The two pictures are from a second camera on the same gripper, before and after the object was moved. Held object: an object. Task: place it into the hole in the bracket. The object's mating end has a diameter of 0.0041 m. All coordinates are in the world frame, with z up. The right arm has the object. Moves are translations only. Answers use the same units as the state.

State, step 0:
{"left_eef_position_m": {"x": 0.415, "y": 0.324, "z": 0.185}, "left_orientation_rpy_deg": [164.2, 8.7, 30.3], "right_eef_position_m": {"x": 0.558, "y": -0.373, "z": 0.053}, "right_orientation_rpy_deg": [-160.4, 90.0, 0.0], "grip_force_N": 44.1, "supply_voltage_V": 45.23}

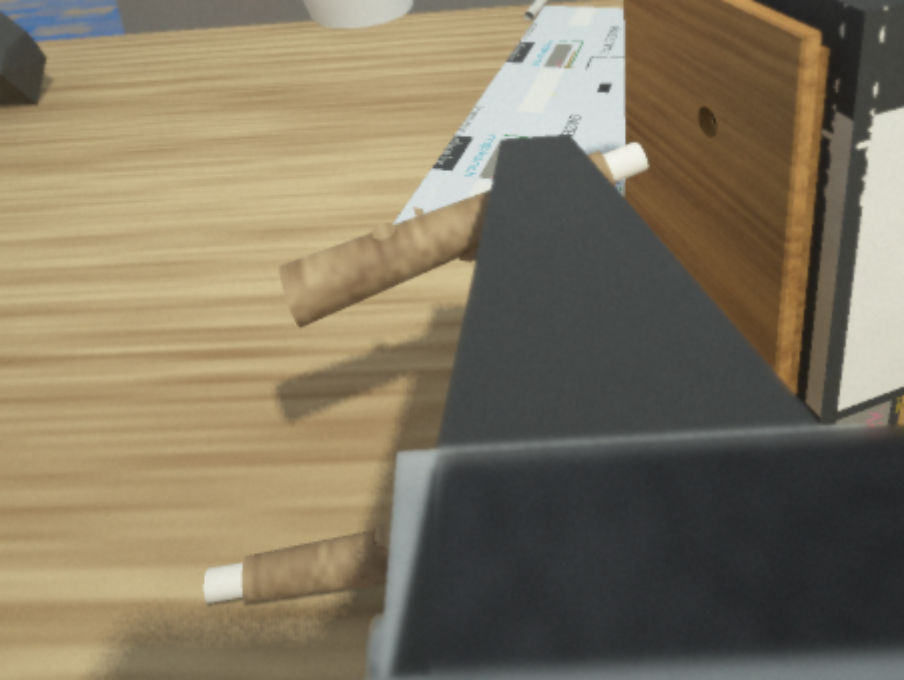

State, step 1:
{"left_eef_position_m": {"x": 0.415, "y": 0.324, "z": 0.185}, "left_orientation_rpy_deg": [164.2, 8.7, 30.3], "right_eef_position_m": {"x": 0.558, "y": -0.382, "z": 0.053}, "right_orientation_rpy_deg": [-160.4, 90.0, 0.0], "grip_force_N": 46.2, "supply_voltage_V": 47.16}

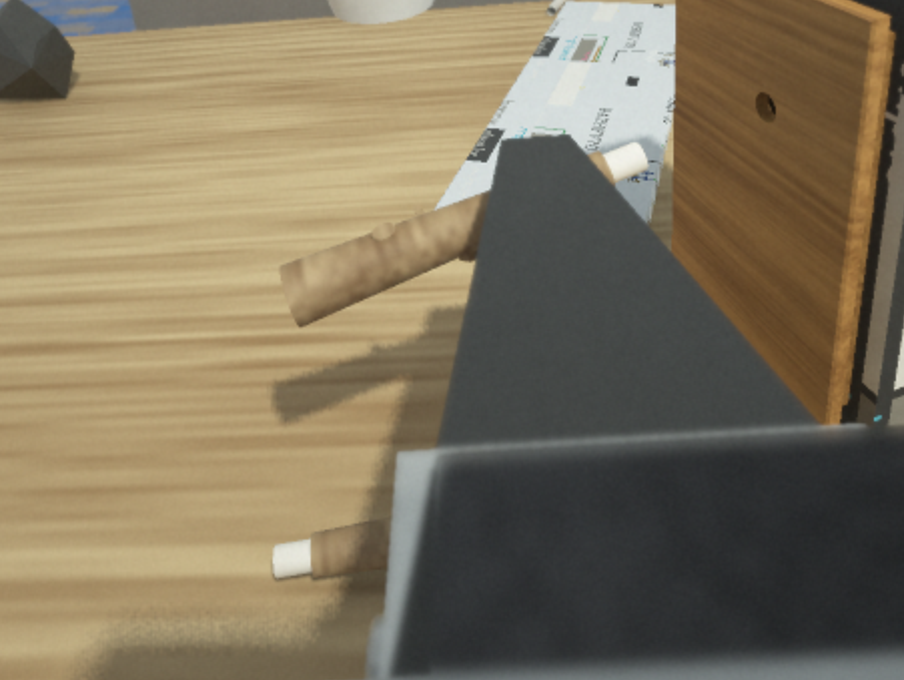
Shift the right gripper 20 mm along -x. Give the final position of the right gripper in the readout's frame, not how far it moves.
{"x": 0.538, "y": -0.382, "z": 0.053}
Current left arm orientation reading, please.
[164.2, 8.7, 30.3]
